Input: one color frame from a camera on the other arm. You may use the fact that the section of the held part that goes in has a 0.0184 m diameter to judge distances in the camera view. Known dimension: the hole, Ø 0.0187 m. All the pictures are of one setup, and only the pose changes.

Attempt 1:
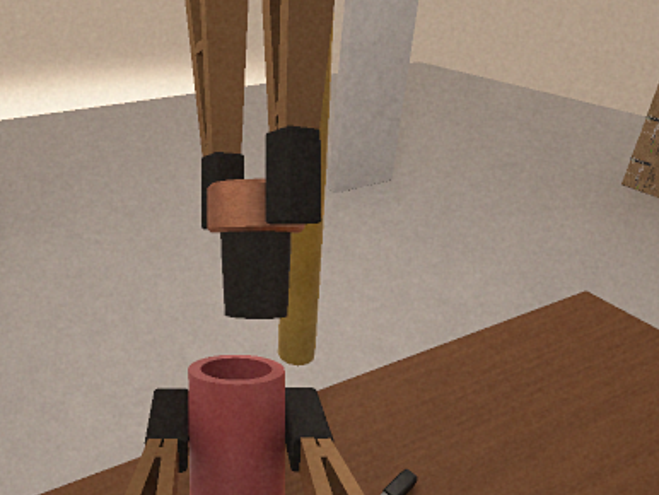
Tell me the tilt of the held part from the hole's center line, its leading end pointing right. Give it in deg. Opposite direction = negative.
0
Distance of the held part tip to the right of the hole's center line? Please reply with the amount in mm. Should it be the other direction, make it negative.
5.3
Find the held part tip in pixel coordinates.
(256, 315)

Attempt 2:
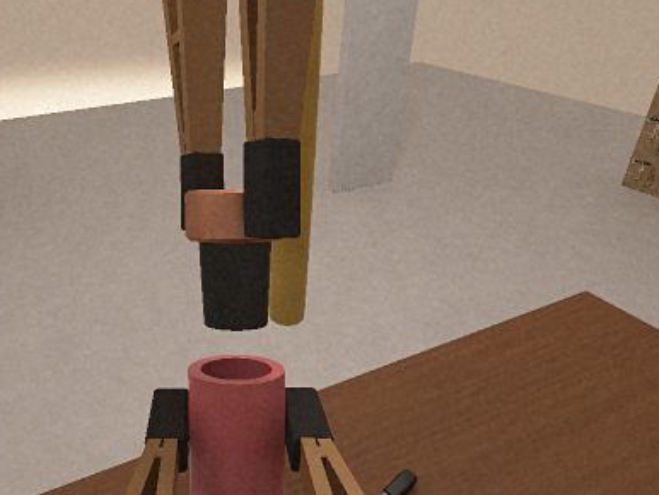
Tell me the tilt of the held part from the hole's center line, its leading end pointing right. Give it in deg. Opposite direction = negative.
0
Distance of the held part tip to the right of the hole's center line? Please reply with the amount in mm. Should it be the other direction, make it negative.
0.0
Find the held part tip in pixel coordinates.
(235, 323)

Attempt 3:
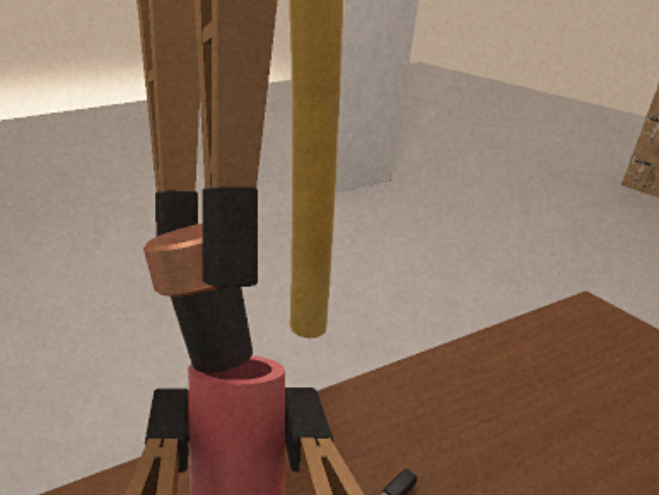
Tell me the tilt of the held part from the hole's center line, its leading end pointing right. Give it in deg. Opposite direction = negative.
13
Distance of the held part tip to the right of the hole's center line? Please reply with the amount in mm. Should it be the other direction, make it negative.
-3.5
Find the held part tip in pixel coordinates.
(222, 358)

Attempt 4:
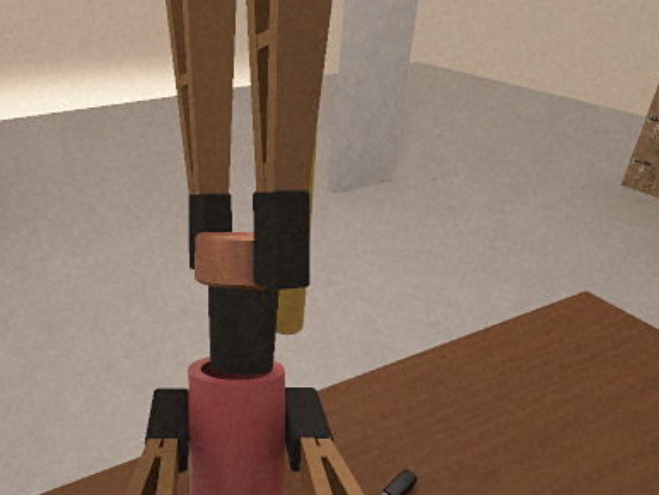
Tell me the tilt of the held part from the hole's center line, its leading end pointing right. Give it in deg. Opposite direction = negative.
-2
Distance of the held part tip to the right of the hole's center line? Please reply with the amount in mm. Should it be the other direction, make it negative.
1.5
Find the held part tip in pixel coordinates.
(241, 364)

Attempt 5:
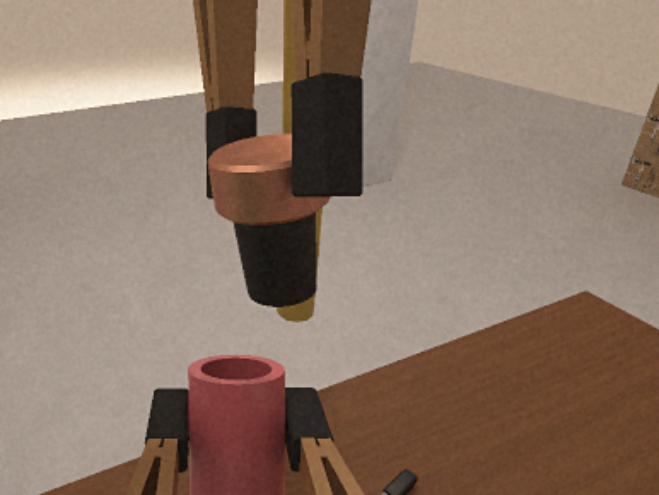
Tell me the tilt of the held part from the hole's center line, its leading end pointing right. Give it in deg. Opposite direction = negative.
6
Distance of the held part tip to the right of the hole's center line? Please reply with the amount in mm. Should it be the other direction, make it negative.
11.6
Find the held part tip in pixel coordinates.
(281, 288)
